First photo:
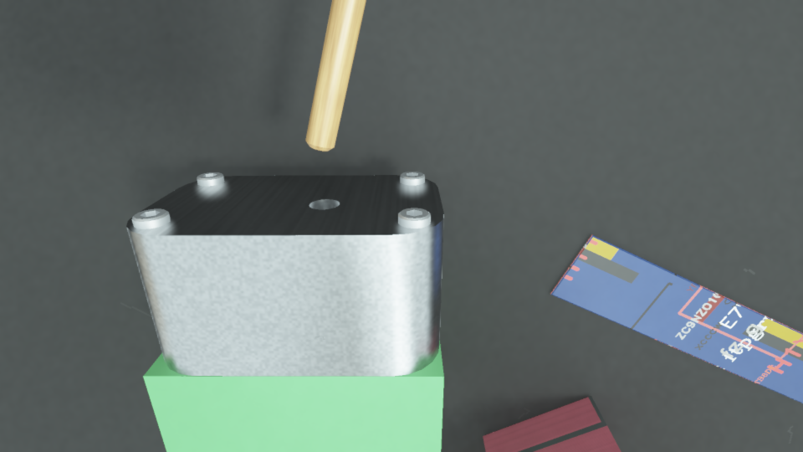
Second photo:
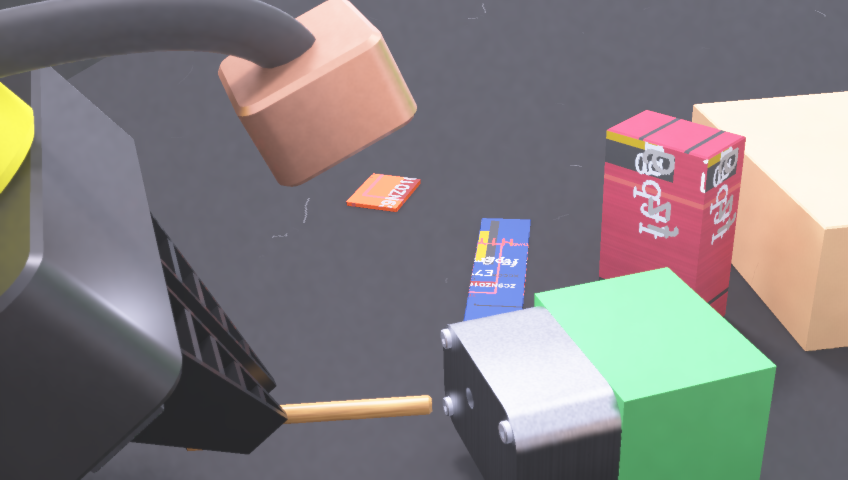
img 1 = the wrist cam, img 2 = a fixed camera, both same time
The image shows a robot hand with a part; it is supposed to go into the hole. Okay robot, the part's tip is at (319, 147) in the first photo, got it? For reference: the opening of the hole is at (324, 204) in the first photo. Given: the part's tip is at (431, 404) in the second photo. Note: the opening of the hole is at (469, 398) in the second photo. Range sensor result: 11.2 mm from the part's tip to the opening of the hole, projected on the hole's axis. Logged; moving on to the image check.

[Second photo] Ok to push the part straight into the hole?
Not yet. Tilt the part's tail end 9 degrees toward the bottom of the picture and 13 degrees nearer to the camera, pivoting on its tip. Then push it straight in.

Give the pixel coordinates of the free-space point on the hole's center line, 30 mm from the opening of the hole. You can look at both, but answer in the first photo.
(310, 34)

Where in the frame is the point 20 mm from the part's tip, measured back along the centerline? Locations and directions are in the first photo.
(342, 31)

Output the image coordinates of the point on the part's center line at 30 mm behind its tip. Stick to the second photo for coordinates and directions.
(323, 411)

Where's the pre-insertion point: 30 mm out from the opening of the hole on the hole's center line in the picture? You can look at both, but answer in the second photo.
(366, 421)

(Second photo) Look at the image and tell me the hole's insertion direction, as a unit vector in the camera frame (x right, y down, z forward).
[0.95, -0.17, 0.26]

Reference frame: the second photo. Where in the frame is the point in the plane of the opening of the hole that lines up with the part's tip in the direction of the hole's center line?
(469, 396)

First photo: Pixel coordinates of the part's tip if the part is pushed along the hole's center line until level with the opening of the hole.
(323, 205)
